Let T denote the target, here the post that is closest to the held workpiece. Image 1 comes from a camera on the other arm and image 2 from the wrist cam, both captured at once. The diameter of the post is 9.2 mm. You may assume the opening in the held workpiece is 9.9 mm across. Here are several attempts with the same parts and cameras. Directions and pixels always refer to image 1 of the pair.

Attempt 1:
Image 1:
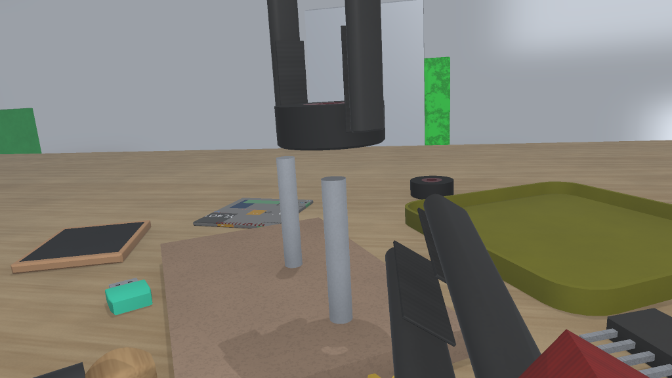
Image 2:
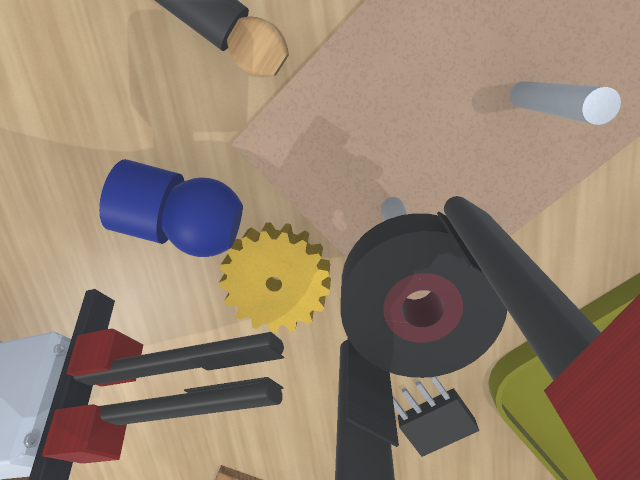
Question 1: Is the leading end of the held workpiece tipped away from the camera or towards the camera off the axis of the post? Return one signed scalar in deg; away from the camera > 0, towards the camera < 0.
0
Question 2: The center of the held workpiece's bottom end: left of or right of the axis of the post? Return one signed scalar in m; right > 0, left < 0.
0.0000
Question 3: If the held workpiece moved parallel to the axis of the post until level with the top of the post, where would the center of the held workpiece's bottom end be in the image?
(333, 178)
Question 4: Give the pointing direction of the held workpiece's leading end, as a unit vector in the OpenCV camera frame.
[0.05, 0.97, 0.22]

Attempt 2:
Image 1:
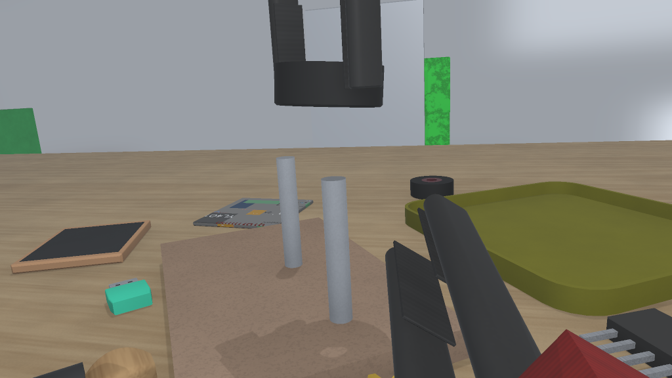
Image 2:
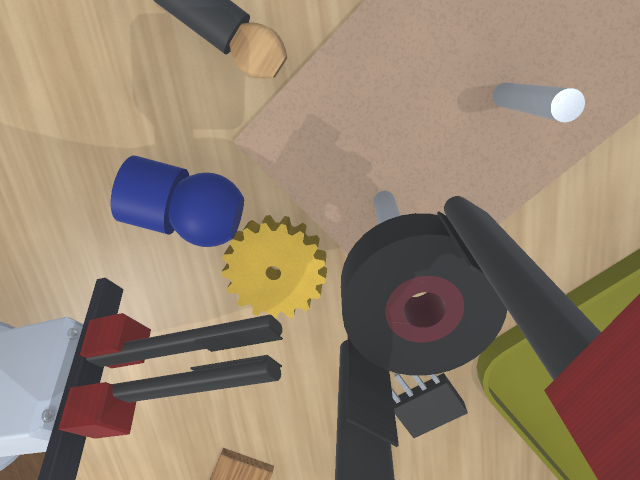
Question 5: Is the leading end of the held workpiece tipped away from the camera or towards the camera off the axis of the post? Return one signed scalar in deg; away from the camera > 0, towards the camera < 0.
-1
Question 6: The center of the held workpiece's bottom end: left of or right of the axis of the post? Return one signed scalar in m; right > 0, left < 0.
-0.0003
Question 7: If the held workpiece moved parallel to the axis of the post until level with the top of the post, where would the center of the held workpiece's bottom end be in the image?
(332, 177)
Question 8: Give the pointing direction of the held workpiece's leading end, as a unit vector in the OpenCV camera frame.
[-0.02, 0.98, 0.20]
